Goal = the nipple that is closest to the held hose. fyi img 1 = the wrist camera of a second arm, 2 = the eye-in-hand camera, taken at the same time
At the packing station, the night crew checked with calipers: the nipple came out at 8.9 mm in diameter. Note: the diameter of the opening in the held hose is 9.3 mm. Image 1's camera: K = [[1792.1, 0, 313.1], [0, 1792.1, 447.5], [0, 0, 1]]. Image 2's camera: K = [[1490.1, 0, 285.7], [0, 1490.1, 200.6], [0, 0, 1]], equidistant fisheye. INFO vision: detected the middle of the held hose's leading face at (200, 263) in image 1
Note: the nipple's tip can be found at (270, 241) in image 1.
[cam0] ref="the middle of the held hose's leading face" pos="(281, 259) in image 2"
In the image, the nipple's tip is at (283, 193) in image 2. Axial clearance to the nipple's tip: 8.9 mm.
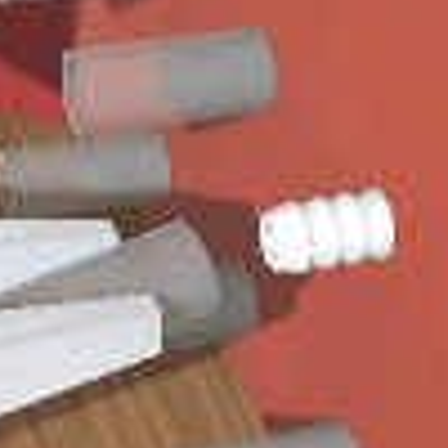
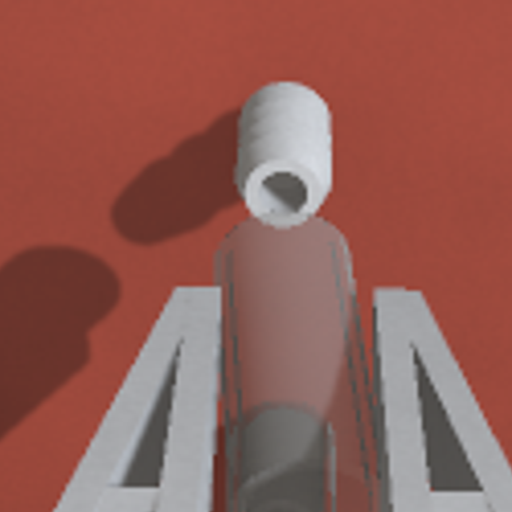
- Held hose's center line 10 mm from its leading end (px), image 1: (124, 295)
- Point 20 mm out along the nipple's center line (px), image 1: (111, 268)
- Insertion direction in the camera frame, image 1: [0.92, -0.20, 0.34]
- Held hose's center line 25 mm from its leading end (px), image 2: (307, 490)
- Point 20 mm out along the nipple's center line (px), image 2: (279, 316)
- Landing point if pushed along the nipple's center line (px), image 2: (283, 208)
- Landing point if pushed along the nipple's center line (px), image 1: (269, 252)
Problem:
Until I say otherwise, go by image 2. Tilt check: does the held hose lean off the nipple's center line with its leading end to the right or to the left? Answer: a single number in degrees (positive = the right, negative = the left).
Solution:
-5.5
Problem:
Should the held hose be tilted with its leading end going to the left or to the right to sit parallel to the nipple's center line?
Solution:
Right
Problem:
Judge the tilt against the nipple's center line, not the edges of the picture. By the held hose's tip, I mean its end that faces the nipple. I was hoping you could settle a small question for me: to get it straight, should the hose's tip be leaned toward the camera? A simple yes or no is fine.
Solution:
No
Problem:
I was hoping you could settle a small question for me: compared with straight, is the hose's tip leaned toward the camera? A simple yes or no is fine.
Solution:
Yes
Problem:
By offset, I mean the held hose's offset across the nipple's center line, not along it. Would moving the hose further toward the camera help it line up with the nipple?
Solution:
Yes
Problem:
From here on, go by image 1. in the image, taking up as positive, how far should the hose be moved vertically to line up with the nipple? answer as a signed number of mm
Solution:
+1.2 mm
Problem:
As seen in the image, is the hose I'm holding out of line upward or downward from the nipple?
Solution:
downward
